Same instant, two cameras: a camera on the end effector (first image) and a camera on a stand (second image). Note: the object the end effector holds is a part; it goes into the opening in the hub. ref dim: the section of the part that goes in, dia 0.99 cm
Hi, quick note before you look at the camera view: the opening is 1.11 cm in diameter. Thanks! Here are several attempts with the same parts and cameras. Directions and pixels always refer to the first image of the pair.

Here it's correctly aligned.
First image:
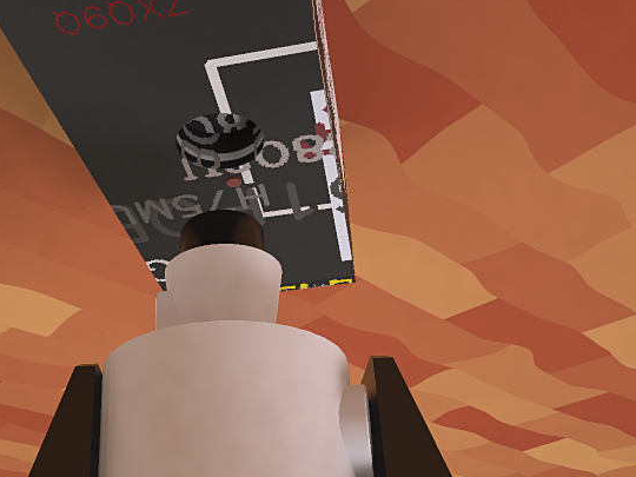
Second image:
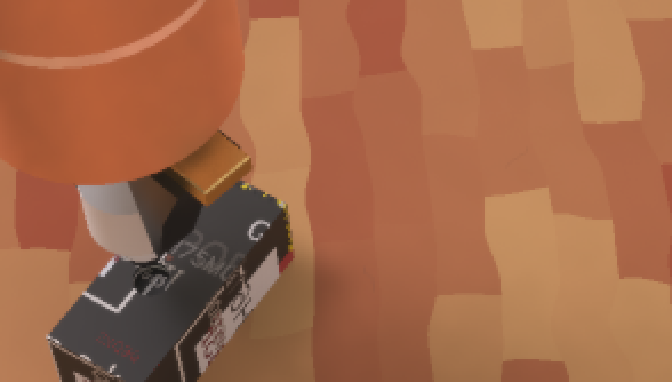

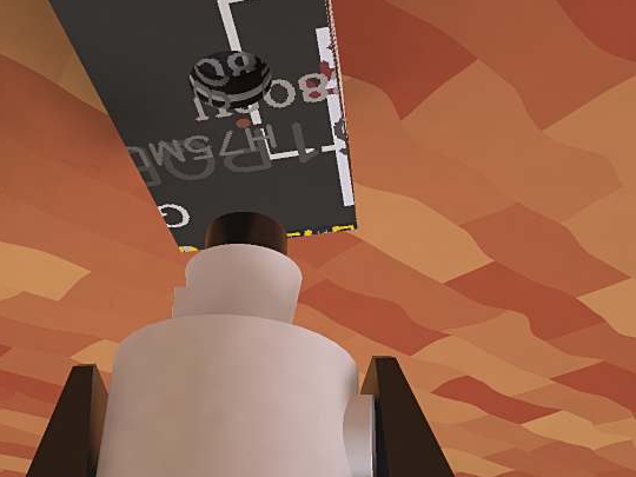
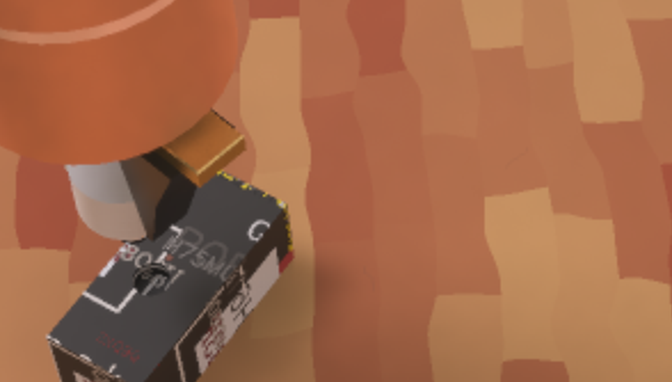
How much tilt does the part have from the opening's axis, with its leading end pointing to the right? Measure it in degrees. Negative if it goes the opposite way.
+6
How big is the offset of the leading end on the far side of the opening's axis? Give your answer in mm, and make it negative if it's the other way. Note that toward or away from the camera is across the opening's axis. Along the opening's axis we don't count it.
-1.3
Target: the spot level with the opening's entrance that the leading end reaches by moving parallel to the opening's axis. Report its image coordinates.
(240, 73)
